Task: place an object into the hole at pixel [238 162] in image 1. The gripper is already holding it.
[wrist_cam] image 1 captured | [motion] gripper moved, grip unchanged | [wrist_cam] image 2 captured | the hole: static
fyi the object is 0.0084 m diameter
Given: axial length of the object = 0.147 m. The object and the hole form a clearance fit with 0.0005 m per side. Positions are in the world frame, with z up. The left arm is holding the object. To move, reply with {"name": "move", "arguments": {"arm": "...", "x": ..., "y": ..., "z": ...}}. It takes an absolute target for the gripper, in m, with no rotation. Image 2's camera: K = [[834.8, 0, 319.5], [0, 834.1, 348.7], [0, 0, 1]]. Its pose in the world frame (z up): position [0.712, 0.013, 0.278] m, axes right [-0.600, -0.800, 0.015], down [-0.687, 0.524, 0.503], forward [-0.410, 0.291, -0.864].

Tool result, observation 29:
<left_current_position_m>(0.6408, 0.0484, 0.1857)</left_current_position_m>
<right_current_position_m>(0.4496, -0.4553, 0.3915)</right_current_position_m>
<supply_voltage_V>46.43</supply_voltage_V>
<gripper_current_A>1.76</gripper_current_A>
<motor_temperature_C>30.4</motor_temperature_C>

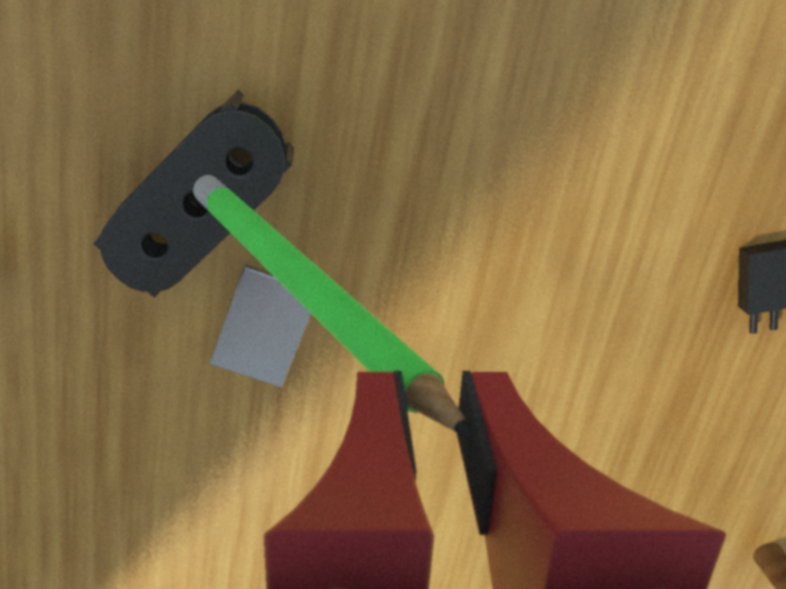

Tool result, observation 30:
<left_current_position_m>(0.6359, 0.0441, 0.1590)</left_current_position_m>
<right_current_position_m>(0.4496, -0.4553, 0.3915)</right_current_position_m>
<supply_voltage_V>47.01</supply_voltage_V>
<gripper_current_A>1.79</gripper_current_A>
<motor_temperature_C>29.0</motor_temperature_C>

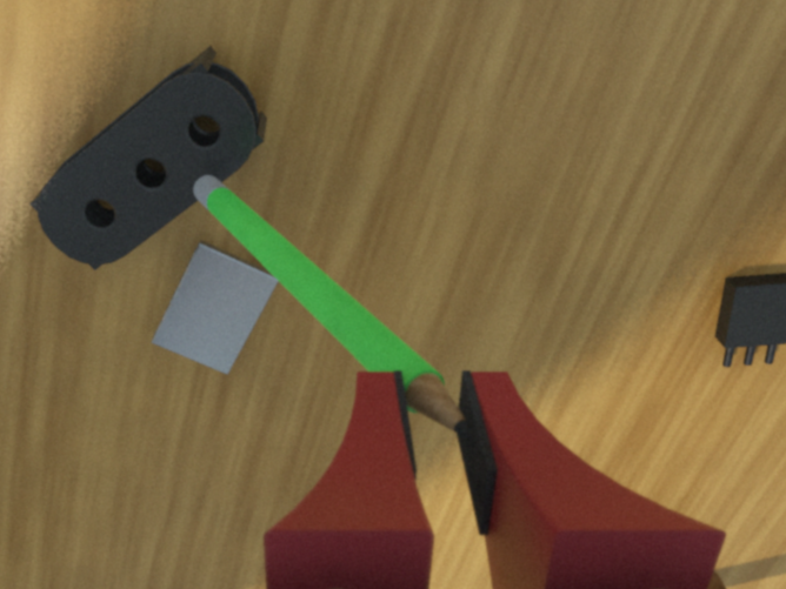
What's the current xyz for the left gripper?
(0.6359, 0.0441, 0.1590)
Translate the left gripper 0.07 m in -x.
{"name": "move", "arguments": {"arm": "left", "x": 0.5659, "y": 0.0441, "z": 0.1590}}
